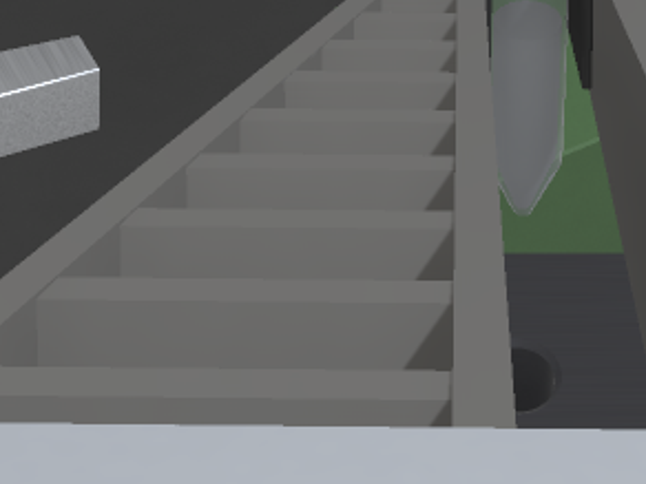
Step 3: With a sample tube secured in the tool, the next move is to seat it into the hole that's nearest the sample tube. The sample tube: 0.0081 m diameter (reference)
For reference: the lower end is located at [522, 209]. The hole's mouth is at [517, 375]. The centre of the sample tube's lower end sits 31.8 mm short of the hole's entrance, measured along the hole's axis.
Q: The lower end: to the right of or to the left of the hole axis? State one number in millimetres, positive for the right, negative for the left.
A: -0.2
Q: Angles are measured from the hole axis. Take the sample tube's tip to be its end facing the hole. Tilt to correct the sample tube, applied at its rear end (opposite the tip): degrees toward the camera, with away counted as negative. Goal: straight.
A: 6°
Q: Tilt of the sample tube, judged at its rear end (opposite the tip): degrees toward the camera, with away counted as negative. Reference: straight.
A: -6°
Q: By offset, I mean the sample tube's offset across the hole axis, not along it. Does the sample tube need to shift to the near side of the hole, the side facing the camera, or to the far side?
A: far
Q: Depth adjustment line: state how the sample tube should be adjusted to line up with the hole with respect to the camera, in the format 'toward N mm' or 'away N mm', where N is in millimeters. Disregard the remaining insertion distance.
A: away 2.9 mm
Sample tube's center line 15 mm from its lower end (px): [525, 97]
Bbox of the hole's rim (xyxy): [480, 344, 555, 407]
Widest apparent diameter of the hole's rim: 75 px
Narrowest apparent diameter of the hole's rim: 64 px
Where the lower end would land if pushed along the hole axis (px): [515, 396]
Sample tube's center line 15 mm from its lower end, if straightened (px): [526, 107]
